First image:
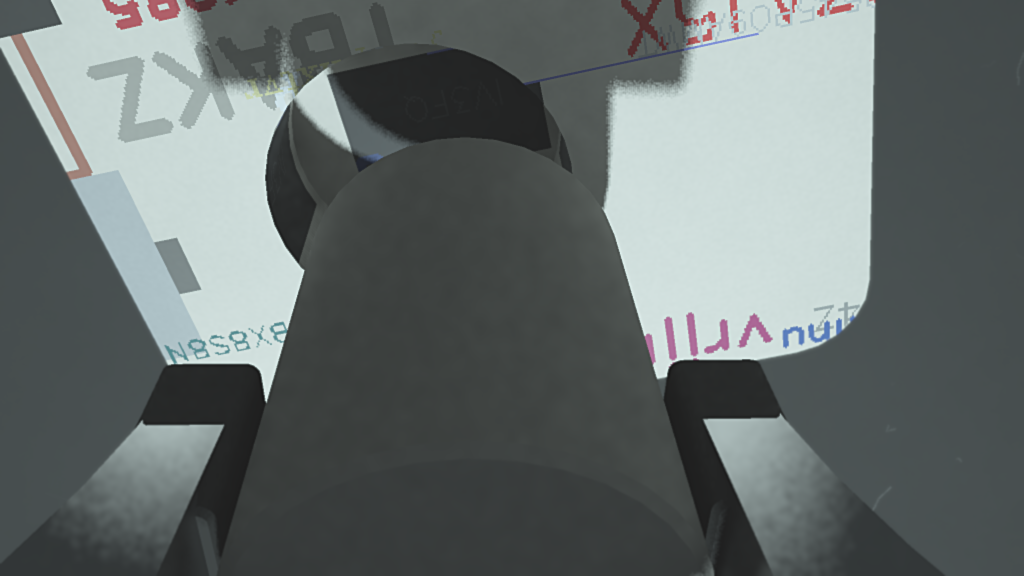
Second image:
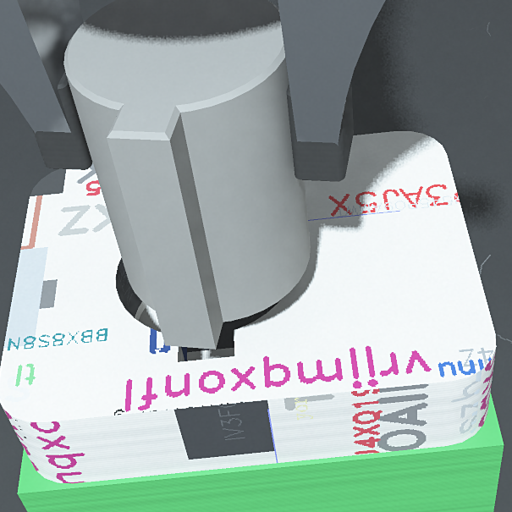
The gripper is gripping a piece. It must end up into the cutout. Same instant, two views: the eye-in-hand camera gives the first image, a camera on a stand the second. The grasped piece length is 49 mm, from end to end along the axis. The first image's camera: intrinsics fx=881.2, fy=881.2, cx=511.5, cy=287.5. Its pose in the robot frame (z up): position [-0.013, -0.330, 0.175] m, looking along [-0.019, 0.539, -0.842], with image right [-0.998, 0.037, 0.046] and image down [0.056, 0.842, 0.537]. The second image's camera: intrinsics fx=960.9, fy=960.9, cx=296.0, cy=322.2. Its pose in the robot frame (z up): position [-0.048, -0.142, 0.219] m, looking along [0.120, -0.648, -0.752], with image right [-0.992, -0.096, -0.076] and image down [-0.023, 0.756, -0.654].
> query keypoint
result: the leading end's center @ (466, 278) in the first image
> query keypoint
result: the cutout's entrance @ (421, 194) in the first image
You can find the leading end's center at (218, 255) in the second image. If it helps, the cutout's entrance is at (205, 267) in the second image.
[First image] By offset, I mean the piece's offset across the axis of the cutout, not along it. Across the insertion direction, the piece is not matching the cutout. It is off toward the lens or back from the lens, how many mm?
Back from the lens, 5.7 mm.
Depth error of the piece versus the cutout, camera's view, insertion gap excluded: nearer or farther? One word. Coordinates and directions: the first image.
farther
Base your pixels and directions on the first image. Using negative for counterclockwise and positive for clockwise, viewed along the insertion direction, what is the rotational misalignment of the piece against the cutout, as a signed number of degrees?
+13°
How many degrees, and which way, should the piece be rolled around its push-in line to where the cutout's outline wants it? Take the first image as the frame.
13° counterclockwise.
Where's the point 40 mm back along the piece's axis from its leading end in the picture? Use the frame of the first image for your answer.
(467, 538)
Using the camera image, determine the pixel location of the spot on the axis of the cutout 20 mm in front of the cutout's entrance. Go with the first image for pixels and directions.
(413, 279)
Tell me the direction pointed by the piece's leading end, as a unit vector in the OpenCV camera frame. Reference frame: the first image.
[-0.05, -0.54, 0.84]
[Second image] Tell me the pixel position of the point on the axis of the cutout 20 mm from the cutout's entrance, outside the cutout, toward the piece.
(190, 196)
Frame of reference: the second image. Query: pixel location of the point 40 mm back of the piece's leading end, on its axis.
(185, 87)
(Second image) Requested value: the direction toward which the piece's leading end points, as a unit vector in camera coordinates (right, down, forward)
[0.08, 0.65, 0.75]
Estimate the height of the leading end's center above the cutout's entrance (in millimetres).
10.0 mm
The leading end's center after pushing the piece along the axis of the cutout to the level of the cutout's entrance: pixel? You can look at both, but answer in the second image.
(225, 290)
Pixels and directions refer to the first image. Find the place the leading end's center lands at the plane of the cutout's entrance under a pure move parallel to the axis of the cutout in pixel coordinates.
(465, 237)
